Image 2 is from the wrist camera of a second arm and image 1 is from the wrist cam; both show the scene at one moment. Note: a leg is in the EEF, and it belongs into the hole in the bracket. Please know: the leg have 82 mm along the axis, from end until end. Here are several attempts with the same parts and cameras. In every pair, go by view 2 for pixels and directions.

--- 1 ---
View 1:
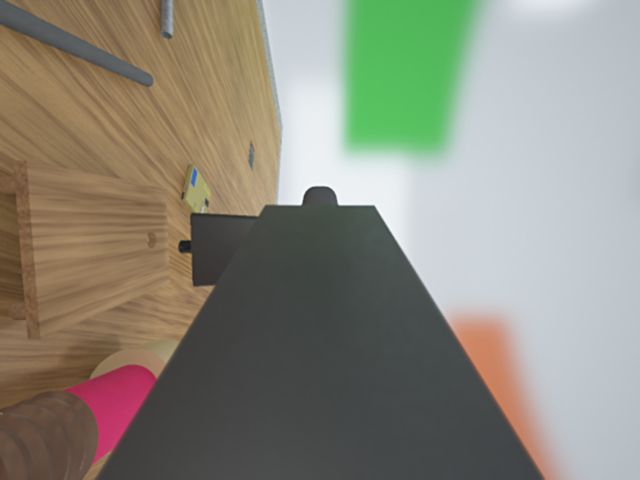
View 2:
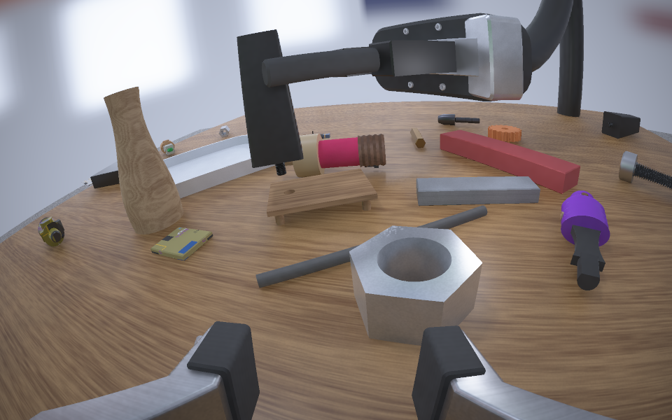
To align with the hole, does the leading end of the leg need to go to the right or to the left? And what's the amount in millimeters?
2.5 mm right
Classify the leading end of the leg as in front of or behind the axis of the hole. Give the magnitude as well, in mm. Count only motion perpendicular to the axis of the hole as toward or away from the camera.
3.3 mm behind
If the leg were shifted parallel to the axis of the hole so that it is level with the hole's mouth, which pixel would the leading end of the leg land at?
[285, 190]

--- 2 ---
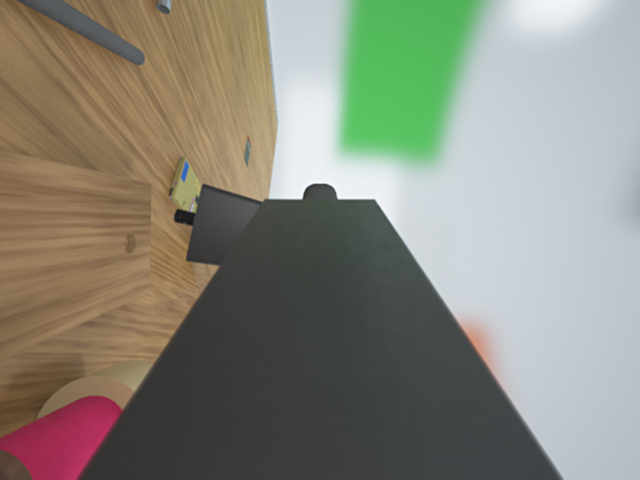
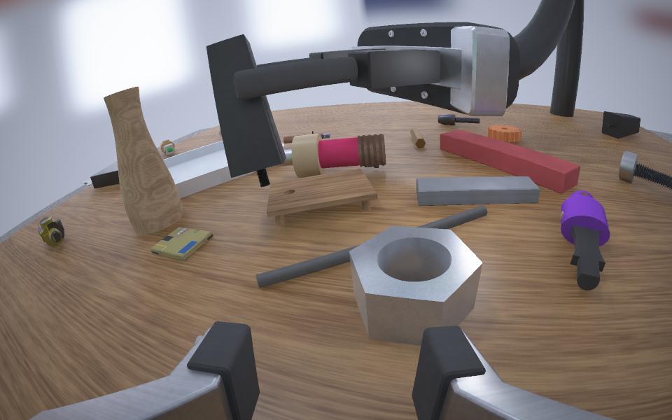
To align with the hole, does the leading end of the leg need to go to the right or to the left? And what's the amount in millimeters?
12.8 mm right
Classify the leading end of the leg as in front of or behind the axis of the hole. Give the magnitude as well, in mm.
9.5 mm in front
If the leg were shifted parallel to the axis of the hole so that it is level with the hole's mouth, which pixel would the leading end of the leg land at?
[269, 202]

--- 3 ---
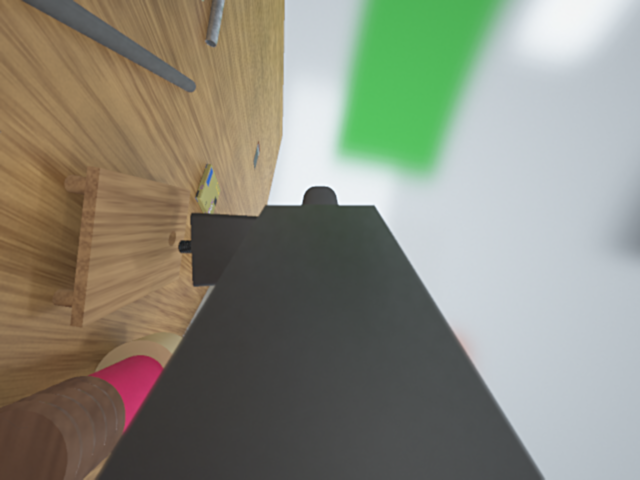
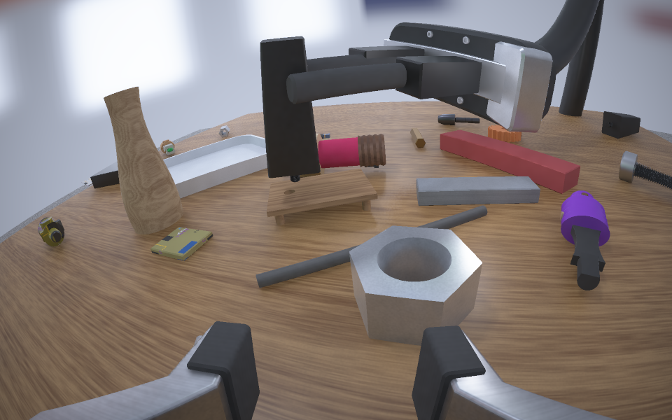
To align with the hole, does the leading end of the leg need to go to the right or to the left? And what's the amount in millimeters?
4.8 mm left
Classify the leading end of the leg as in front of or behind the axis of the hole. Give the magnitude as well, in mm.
1.9 mm behind
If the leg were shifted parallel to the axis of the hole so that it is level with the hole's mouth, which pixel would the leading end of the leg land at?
[297, 189]

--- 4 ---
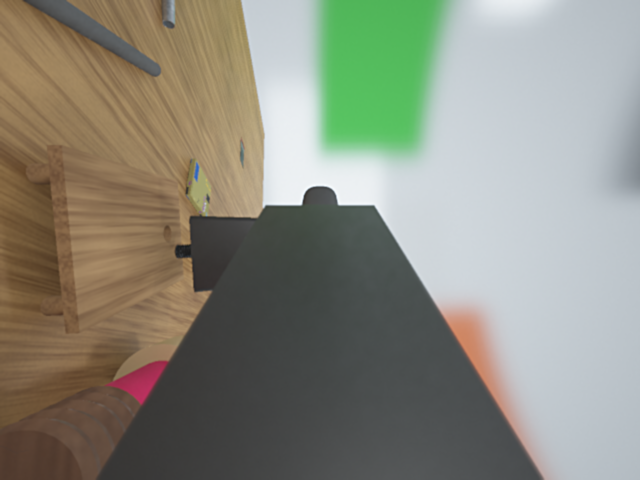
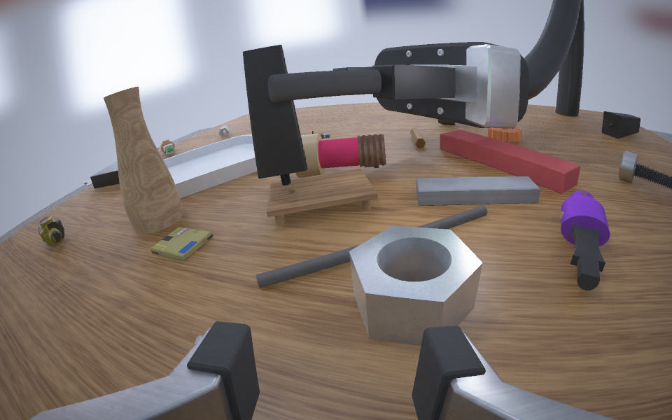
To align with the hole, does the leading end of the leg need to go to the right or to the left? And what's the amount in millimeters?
0.9 mm right
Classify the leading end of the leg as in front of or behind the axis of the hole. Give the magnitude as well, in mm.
7.6 mm behind
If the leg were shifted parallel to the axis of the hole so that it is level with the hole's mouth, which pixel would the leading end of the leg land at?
[287, 187]
